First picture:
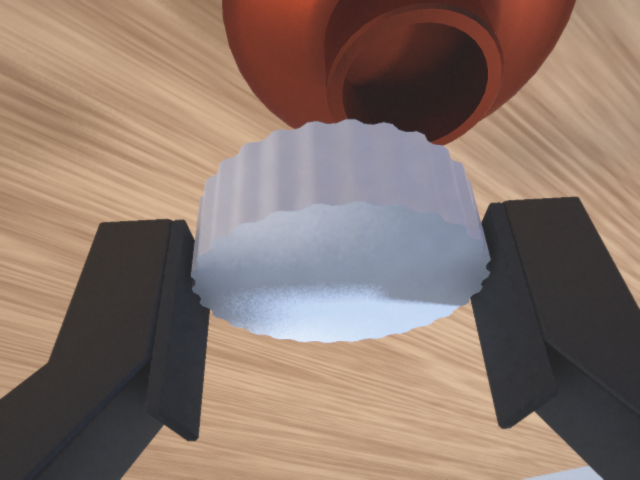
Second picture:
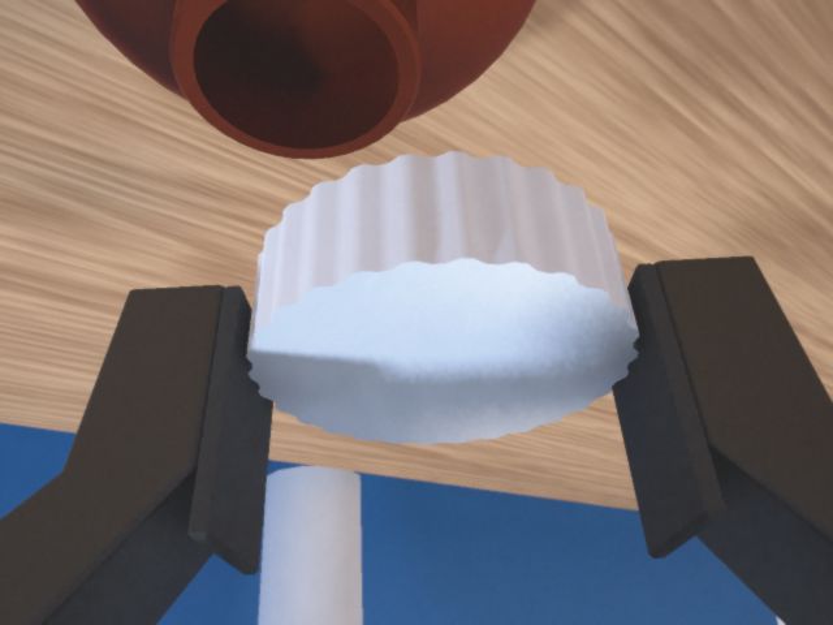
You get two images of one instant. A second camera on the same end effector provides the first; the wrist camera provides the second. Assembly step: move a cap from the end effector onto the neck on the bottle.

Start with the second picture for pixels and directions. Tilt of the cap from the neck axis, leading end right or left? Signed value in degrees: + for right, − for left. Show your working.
Leading end at [435, 283]
10 mm back along its center line: [440, 366]
If it were straight, that would be at [441, 369]
The difference has a component of 1.9 px left
At about 10.05 px/mm, that's 1.9 / 10.05 = 0.2 mm
Its back end leans asin(0.2 / 10) = 1° that way, so its leading end points right
=> 1

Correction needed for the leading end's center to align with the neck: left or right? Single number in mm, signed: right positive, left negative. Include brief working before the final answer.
Leading end at [435, 283], neck at [298, 79]
Gap along the axis ≈ 30.0 mm
Pushed straight on, it lands at [420, 80]
Its miss has a component of 121.3 px right
Scale that way ≈ 7.88 px/mm
Offset = 121.3 / 7.88 = 15.4 mm
=> -15.4

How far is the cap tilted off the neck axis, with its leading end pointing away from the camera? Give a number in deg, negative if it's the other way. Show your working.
If it were straight, the cap would be seen about 60° from end-on
It's seen about 55° from end-on
Its back end leans 60 - 55 = 5° closer to the camera, so its leading end points farther from the camera
=> 5
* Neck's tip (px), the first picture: [413, 91]
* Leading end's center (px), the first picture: [334, 219]
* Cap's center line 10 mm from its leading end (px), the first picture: [339, 282]
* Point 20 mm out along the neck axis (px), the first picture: [432, 171]
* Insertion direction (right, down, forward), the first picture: [-0.01, -0.80, 0.60]
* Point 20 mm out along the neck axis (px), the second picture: [293, 207]
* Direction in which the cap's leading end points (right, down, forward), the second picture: [-0.03, -0.85, 0.53]
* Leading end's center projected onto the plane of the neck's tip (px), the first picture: [327, 89]

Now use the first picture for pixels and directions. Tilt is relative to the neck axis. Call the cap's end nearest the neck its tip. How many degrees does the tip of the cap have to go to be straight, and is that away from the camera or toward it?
5°, away from the camera

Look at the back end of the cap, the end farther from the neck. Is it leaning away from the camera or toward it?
Away
